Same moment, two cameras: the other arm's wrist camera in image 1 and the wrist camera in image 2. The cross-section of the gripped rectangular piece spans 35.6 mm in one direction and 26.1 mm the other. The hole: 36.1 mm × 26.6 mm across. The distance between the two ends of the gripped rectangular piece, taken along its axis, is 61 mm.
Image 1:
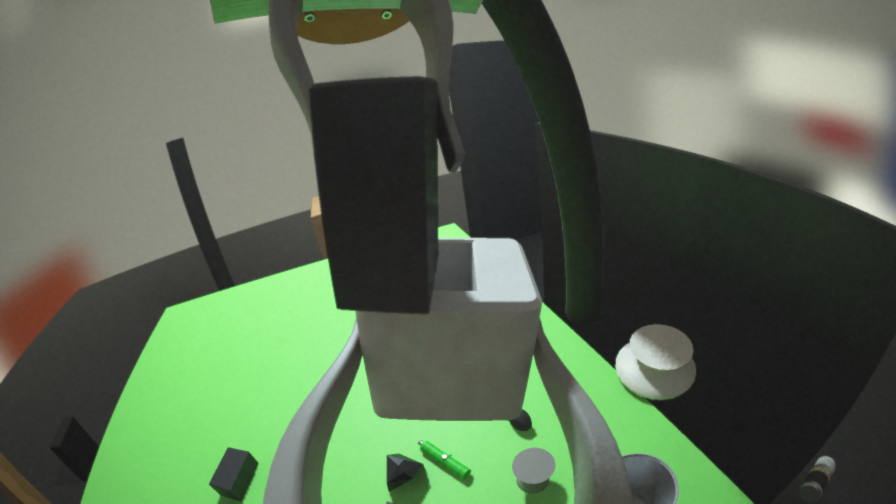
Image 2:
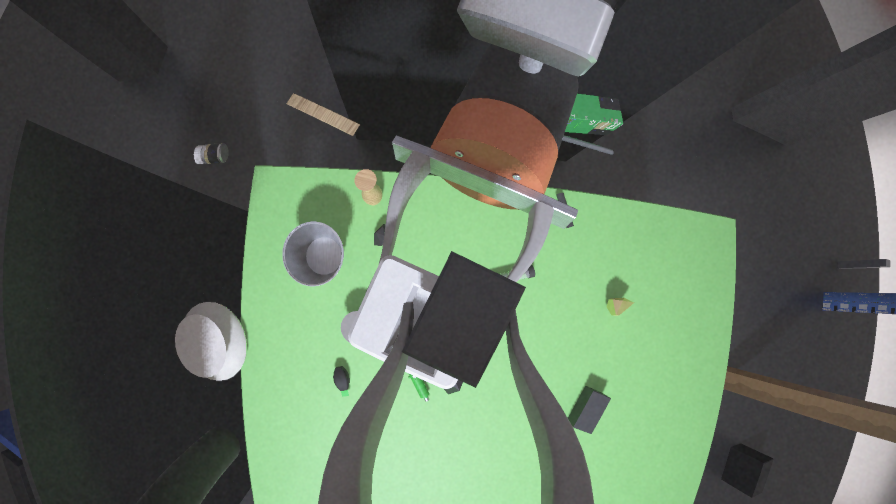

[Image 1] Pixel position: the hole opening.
(436, 261)
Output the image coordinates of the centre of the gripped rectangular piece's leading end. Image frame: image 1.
(393, 281)
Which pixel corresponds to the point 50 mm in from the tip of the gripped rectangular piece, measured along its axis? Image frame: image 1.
(383, 118)
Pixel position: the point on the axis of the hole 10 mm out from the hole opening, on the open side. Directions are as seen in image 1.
(436, 235)
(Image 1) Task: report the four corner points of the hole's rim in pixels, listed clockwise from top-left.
(405, 240), (472, 240), (477, 289), (392, 288)
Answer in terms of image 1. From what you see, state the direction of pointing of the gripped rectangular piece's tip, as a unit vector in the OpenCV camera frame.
[0.00, 0.90, 0.44]
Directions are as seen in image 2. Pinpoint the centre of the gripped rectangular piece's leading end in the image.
(462, 310)
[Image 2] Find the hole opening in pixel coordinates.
(423, 330)
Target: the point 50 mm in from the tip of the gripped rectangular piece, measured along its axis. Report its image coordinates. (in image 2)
(463, 318)
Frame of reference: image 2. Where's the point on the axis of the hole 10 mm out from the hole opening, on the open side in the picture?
(420, 332)
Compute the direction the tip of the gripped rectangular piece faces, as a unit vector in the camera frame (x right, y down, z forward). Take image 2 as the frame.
[0.03, 0.11, 0.99]
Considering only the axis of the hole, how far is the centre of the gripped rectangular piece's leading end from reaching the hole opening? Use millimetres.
1 mm
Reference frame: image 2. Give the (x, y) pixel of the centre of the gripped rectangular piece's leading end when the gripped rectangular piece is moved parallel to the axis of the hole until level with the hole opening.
(462, 310)
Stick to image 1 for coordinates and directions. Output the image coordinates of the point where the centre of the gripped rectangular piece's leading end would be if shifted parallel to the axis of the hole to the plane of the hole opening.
(393, 285)
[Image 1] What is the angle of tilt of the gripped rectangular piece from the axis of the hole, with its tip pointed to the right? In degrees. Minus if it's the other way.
0
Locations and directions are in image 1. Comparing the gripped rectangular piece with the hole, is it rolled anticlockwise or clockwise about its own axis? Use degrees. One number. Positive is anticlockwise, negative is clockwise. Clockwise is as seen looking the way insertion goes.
-2
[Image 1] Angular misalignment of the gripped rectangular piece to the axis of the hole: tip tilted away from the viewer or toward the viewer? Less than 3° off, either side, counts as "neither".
neither
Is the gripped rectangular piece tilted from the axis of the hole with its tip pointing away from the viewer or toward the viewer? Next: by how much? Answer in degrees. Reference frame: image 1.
0°
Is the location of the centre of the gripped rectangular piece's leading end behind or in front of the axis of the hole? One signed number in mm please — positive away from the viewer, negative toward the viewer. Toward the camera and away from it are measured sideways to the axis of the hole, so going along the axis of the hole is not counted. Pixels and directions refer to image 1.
-15
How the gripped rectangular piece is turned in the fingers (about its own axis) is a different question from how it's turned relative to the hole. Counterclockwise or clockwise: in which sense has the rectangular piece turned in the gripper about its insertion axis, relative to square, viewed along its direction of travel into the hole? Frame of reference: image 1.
Clockwise
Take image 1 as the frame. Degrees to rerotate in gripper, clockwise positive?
-26°
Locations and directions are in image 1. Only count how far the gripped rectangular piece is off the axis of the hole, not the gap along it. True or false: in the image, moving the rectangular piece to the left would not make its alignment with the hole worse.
False
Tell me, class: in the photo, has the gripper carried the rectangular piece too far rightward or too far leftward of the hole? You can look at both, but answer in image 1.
It has carried it too far leftward.
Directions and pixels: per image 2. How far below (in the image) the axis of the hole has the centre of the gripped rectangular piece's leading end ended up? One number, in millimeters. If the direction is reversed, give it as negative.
-10
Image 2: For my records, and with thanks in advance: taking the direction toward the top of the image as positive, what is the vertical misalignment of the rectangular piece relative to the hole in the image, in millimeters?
+10 mm
